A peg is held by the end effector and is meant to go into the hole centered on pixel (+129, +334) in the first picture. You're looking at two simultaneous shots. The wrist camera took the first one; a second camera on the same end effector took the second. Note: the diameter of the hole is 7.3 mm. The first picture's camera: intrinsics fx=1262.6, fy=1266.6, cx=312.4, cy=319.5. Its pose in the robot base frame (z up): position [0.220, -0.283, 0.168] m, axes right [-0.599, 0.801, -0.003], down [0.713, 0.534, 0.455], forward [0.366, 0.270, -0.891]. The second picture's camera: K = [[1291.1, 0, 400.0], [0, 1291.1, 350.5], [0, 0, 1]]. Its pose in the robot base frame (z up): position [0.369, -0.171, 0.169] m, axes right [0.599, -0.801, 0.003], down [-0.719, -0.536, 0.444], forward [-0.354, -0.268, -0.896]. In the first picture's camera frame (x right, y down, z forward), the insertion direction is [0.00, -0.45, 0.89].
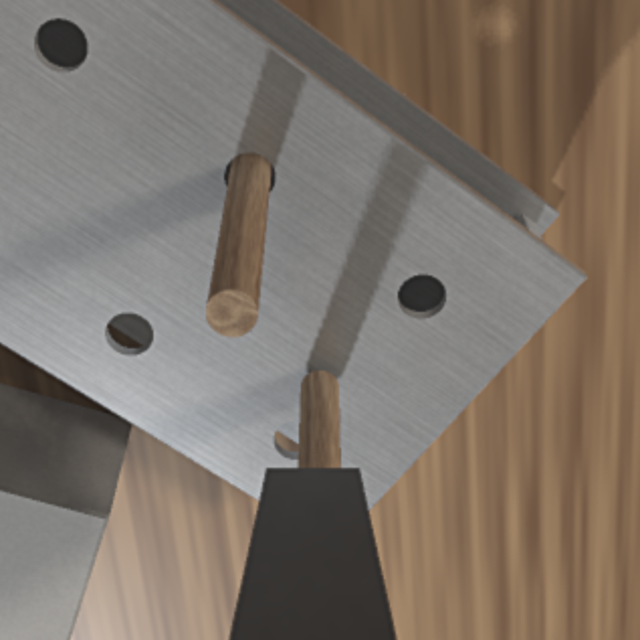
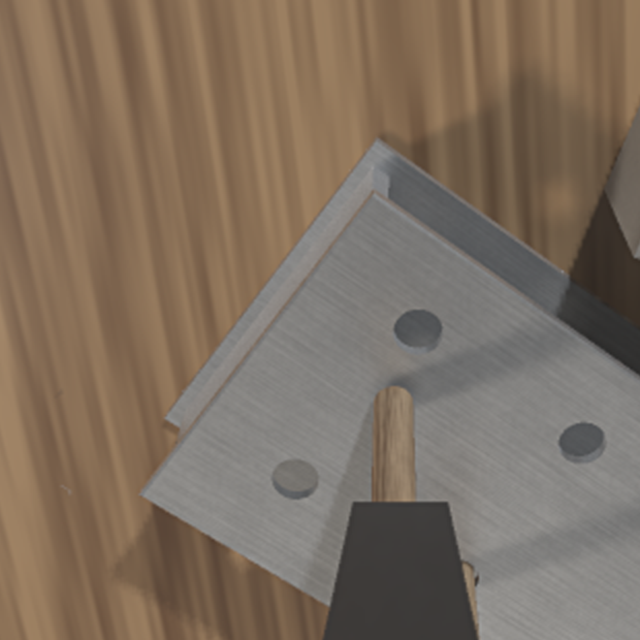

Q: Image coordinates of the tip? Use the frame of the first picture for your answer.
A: (319, 387)
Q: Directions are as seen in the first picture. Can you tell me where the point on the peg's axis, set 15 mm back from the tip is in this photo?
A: (319, 438)
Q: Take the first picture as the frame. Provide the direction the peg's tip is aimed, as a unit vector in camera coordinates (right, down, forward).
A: [0.01, -0.43, 0.90]
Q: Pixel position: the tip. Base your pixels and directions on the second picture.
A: (393, 403)
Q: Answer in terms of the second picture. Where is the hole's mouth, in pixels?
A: (582, 443)
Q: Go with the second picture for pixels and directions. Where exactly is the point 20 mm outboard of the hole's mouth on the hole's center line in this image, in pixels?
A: (601, 517)
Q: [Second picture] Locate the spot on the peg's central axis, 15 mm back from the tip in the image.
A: (393, 459)
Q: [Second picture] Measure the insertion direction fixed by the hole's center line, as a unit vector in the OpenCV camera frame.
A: [0.00, -0.44, 0.90]
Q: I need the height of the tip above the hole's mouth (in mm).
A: 2.0
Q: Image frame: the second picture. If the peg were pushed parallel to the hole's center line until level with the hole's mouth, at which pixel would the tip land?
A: (393, 397)
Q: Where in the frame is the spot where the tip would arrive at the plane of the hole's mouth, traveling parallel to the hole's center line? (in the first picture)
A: (319, 381)
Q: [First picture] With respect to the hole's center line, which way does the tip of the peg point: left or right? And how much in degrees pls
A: 0.5° right
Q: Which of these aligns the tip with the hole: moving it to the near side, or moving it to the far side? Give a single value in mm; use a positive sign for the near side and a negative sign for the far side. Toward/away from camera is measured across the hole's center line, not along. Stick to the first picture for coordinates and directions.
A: +3.7
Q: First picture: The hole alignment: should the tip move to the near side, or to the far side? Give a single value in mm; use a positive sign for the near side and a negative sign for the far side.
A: +3.7
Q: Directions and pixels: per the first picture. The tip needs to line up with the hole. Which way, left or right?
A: Left
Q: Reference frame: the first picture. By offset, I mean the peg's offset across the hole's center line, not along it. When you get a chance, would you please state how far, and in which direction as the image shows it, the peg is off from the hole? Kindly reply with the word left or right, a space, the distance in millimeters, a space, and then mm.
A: right 29.4 mm
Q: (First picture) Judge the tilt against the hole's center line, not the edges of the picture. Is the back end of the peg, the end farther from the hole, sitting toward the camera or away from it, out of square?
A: Toward the camera
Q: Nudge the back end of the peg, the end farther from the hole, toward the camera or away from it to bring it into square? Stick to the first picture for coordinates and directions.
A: Away from it
